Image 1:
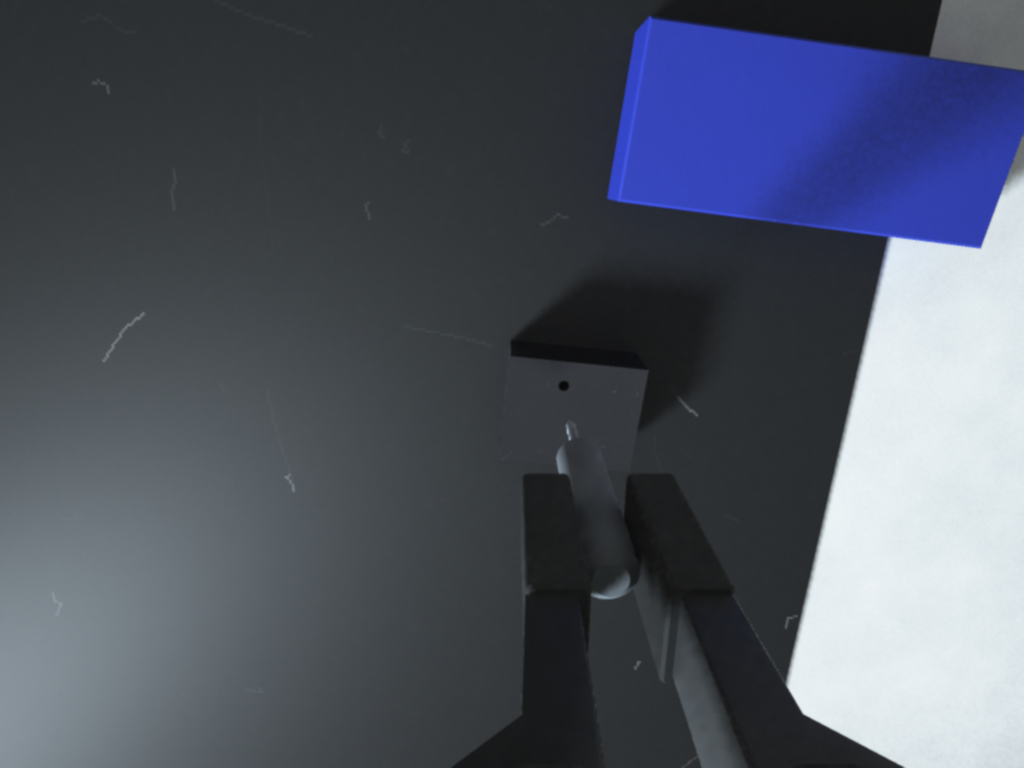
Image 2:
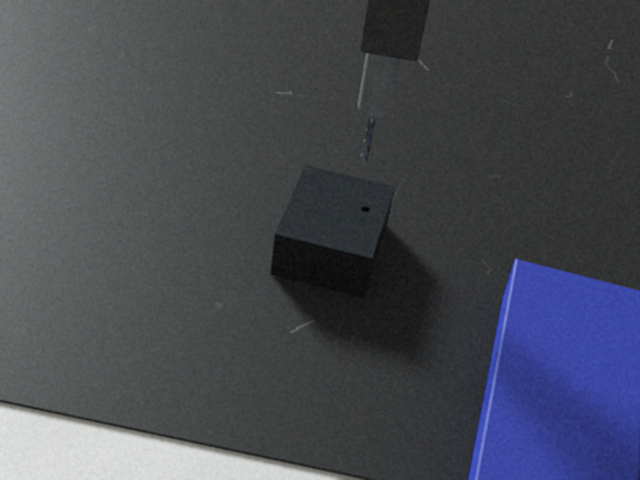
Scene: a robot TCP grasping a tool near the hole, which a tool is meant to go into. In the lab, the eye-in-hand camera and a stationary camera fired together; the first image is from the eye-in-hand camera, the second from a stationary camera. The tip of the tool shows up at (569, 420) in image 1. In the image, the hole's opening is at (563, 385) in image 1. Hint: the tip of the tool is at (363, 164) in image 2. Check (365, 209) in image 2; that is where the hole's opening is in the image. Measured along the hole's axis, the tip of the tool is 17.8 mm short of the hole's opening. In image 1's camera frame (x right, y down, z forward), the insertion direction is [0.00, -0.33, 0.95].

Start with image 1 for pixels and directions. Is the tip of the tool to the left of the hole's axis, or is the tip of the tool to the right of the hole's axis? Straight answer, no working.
Left
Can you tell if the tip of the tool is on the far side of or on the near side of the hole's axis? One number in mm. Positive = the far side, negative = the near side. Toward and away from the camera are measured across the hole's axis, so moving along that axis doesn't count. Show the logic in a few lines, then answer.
Image 1: tip at (569, 420), hole at (563, 385)
Image 2: tip at (363, 164), hole at (365, 209)
Let g be the gap along the axis, d the offset away from image 1's camera, and s the offset to the right in image 1
s ≈ -0.8 mm
In image 1 it looks 8.9 mm out along the axis: 0.34 g + 0.94 d + 0.01 s = 8.9
In image 2 it looks 14.0 mm out along the axis: 0.78 g - 0.16 d - 0.6 s = 14.0
Solving: g = 17.9 mm, d = 3.0 mm
=> 3.0
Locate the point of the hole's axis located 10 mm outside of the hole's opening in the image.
(567, 398)
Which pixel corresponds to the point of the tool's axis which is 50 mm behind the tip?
(597, 528)
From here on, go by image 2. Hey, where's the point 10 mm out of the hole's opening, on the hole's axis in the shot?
(369, 185)
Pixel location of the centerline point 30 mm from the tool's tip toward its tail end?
(377, 84)
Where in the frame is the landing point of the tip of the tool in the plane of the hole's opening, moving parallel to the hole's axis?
(356, 207)
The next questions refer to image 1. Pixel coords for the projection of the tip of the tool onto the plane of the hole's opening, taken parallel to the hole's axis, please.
(563, 396)
